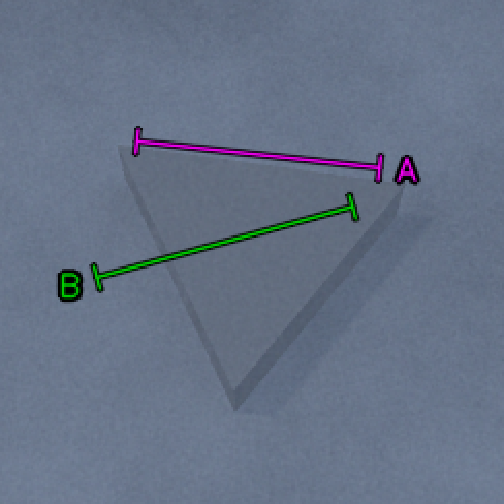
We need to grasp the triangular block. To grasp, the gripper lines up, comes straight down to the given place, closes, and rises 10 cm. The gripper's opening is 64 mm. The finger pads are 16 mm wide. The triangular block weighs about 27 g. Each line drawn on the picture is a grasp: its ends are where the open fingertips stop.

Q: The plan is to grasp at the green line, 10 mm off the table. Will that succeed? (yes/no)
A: no
